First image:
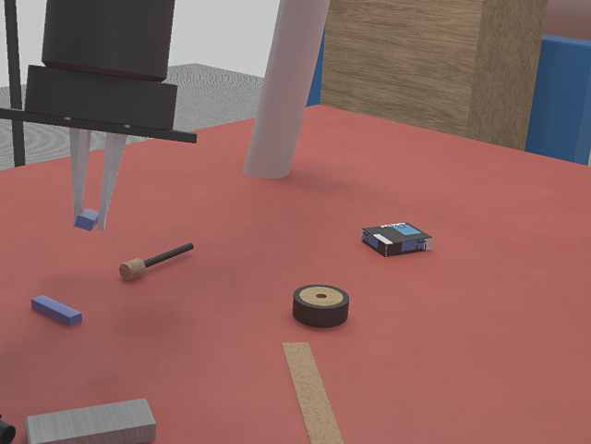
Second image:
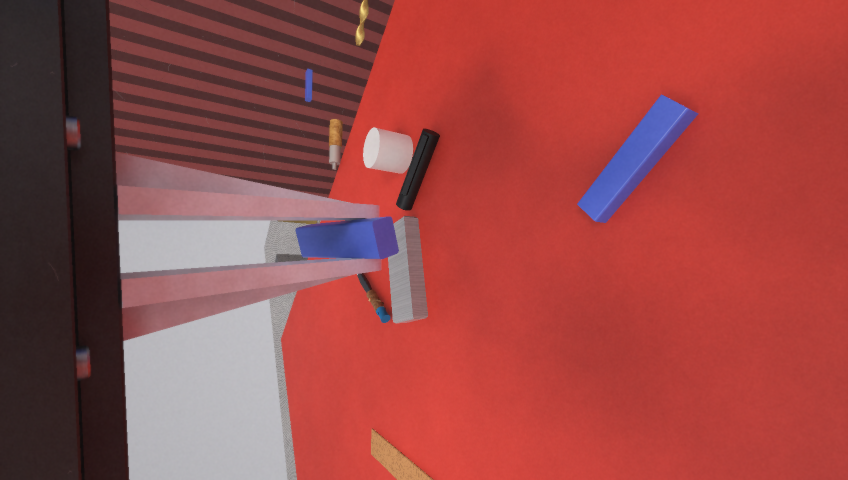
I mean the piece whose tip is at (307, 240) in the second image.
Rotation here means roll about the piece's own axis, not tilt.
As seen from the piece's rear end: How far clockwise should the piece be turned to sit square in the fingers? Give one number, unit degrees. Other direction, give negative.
13
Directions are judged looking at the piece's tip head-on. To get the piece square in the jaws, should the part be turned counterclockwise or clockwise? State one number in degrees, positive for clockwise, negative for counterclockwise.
-13
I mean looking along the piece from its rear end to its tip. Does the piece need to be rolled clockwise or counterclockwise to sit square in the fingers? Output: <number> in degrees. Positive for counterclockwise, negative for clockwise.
-13
